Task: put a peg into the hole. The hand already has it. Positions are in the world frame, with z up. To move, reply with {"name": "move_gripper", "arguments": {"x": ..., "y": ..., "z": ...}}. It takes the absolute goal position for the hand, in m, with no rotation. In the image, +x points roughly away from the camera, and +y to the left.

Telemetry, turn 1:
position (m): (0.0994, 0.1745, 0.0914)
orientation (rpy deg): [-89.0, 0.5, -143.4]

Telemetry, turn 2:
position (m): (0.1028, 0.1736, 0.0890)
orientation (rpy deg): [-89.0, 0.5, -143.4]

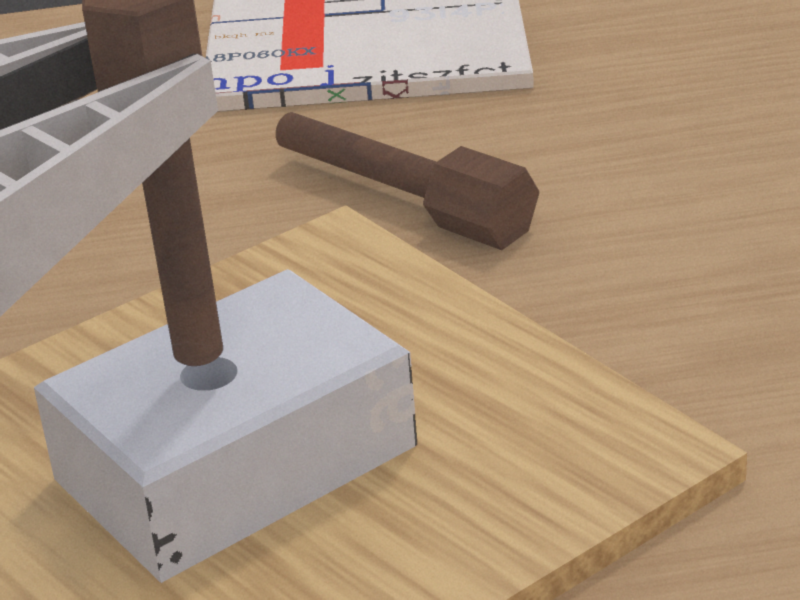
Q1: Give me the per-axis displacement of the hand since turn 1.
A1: (0.0034, -0.0009, -0.0024)
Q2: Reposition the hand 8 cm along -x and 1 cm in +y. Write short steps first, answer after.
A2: Now at (0.1028, 0.1736, 0.0890)
Move by (-0.0800, 0.0100, 0.0000)
x: 0.1028 - 0.0800 = 0.0228
y: 0.1736 + 0.0100 = 0.1836
z: 0.0890 + 0.0000 = 0.0890
Final answer: {"name": "move_gripper", "arguments": {"x": 0.0228, "y": 0.1836, "z": 0.0890}}
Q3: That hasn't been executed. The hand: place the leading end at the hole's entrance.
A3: {"name": "move_gripper", "arguments": {"x": 0.1041, "y": 0.1725, "z": 0.0835}}
